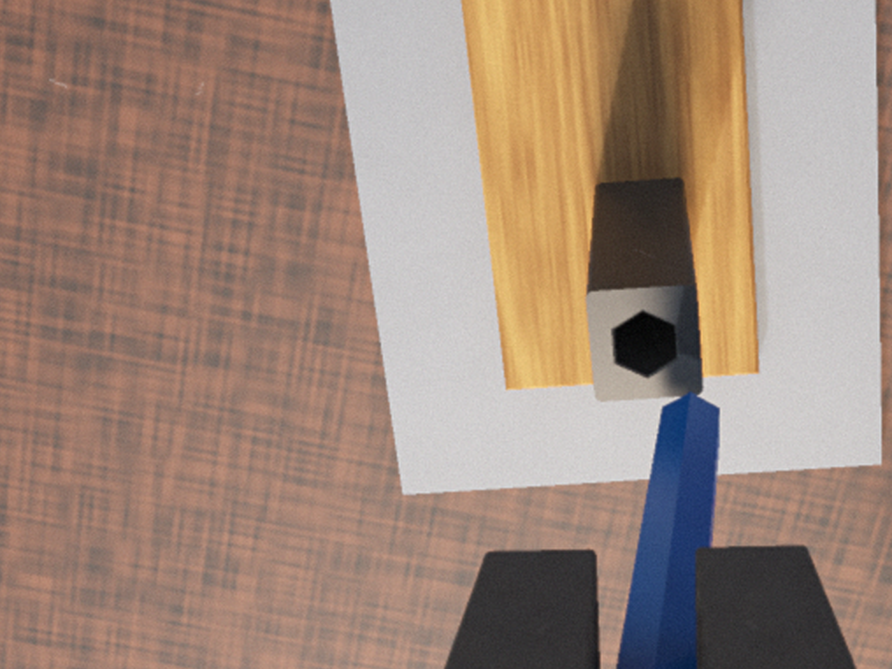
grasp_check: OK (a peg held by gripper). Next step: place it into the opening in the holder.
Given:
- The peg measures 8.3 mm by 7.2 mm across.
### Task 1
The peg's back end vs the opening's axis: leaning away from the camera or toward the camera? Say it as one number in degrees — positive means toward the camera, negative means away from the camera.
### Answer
3

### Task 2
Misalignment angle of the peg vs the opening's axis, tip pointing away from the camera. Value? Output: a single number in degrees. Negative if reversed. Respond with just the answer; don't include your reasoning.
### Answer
3

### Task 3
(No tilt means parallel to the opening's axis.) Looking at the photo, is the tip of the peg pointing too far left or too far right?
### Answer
It's pointing too far right.

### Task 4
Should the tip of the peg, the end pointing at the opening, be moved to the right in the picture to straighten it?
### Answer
No

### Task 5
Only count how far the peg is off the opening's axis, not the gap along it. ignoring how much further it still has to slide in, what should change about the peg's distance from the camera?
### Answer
make it closer

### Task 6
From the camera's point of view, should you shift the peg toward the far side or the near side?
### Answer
The near side

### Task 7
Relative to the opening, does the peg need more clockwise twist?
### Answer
No.

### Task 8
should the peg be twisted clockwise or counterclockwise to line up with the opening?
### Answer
counterclockwise

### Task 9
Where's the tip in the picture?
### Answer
[691, 422]

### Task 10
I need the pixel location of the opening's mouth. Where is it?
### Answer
[645, 344]

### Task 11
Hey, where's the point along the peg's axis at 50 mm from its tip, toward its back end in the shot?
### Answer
[662, 656]

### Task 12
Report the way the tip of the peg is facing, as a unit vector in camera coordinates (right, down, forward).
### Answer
[0.10, -0.30, 0.95]

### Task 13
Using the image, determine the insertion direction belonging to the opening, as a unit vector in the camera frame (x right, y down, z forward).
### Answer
[0.01, -0.34, 0.94]
